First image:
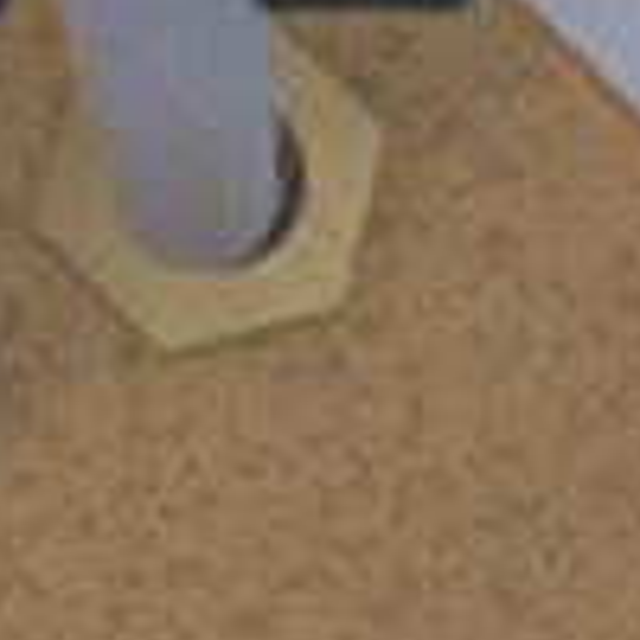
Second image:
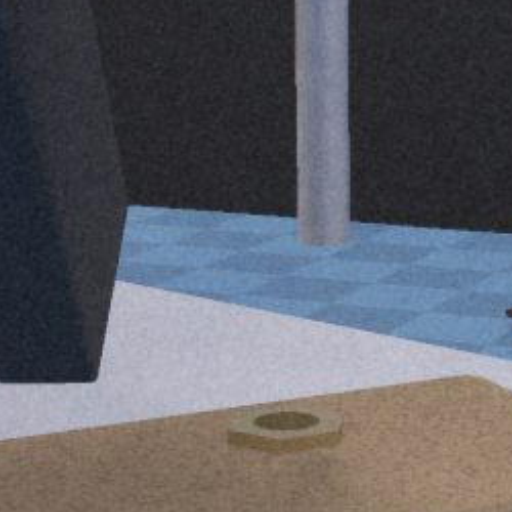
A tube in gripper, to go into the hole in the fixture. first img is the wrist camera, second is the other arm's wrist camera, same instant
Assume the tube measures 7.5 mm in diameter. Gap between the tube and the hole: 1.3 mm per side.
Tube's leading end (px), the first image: (195, 191)
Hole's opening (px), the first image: (212, 178)
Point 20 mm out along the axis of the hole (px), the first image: (201, 93)
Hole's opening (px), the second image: (286, 421)
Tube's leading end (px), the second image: (323, 241)
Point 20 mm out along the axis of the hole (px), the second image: (284, 291)
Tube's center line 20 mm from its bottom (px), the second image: (322, 105)
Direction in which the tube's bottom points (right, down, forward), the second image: [-0.01, 0.97, 0.23]
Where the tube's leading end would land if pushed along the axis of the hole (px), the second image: (326, 424)
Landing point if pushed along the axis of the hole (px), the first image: (210, 300)

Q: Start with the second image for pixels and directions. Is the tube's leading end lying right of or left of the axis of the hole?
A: Right

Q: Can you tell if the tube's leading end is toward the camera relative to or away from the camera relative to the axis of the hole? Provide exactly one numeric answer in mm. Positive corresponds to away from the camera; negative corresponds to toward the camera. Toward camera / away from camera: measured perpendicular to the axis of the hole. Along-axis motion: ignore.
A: -2.3

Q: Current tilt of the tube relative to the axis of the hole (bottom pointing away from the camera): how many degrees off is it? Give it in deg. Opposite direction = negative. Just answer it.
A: 0
